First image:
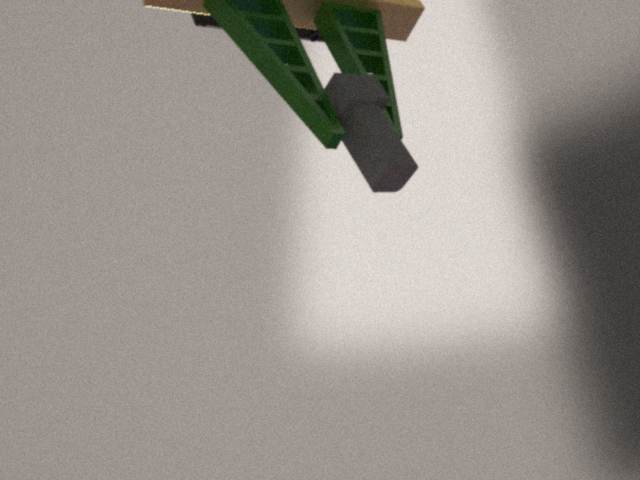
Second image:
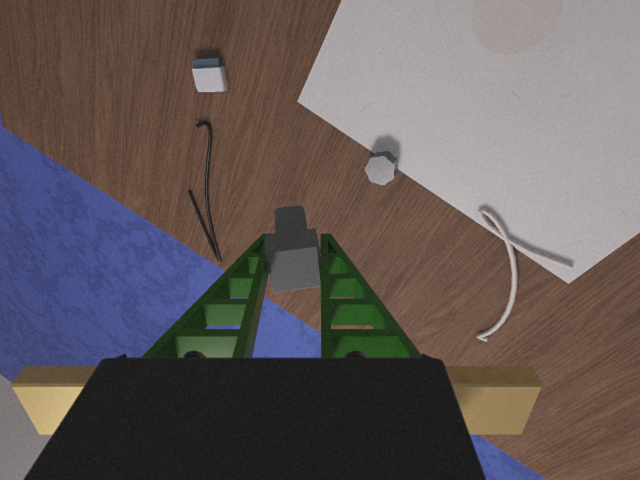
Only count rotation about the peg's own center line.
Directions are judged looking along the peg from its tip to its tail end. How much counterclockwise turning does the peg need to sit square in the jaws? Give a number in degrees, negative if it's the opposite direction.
5
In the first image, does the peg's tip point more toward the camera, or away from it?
toward
